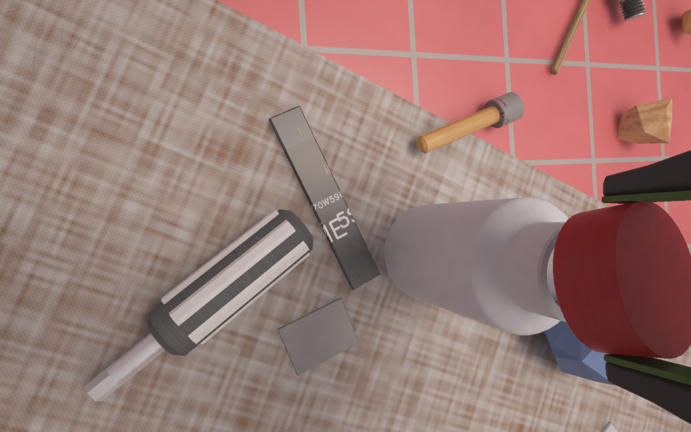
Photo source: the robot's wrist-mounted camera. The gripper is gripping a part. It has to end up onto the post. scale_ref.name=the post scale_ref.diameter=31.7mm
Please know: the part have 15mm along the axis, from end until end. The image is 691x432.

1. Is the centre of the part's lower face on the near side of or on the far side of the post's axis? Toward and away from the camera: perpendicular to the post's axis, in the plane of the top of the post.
near side

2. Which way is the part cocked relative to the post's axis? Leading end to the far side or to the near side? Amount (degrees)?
11° to the near side

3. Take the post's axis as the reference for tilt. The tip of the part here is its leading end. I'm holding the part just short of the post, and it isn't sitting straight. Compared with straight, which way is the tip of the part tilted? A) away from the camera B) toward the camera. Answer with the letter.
B

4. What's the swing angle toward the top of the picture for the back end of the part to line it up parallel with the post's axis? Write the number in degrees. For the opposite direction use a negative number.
-12

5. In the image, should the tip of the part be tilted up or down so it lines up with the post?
up

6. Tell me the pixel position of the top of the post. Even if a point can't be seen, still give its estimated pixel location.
[580, 273]

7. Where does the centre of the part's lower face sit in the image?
[596, 280]

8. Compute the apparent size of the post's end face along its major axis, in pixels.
98

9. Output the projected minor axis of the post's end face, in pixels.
76

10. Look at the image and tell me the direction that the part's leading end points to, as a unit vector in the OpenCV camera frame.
[-0.50, 0.18, 0.85]

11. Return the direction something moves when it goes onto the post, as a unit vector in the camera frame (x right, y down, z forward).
[-0.31, 0.01, 0.95]

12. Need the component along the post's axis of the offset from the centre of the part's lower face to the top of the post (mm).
16.1

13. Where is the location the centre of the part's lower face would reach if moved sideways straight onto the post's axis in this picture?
[628, 279]

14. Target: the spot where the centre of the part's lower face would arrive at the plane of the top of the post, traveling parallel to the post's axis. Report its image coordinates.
[550, 273]

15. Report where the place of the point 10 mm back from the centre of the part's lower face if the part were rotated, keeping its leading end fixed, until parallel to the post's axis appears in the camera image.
[631, 285]
